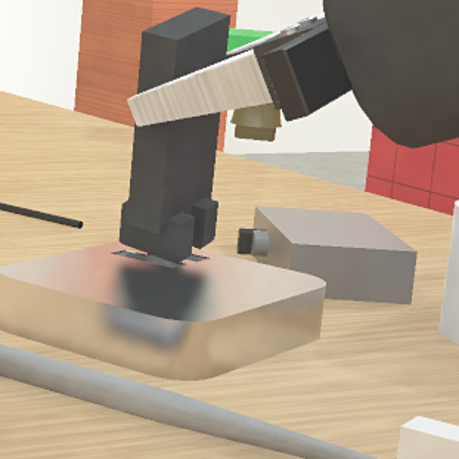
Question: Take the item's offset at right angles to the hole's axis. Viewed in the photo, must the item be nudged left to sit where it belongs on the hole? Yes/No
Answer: Yes

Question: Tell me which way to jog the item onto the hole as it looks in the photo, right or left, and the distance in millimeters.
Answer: Left, 1.2 millimeters

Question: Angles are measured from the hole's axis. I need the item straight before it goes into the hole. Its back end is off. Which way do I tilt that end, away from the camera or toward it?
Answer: Away from the camera.

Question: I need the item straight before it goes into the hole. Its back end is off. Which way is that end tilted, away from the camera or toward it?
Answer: Toward the camera.
